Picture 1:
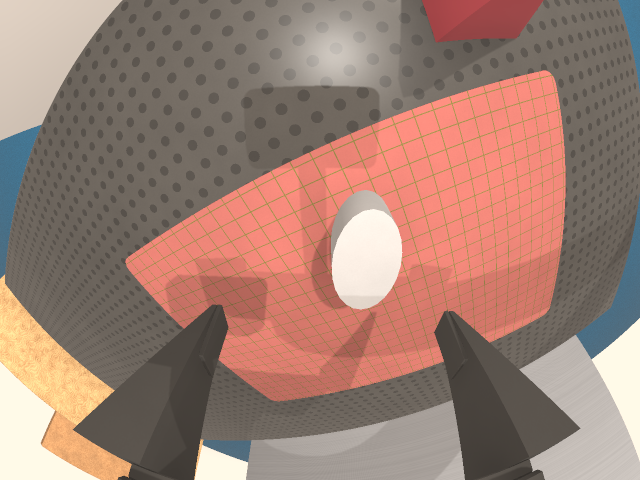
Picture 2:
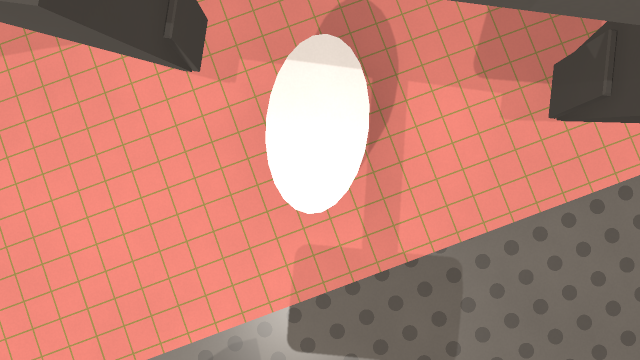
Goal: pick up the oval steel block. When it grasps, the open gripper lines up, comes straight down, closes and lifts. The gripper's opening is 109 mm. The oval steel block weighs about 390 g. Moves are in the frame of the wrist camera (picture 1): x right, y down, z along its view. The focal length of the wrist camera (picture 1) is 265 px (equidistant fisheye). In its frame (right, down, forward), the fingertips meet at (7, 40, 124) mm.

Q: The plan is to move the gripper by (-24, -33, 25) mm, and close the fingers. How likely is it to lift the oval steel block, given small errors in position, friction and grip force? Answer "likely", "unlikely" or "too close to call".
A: unlikely

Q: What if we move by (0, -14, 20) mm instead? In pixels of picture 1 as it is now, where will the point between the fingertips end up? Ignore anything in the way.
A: (333, 287)

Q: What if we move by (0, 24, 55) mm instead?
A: (330, 331)
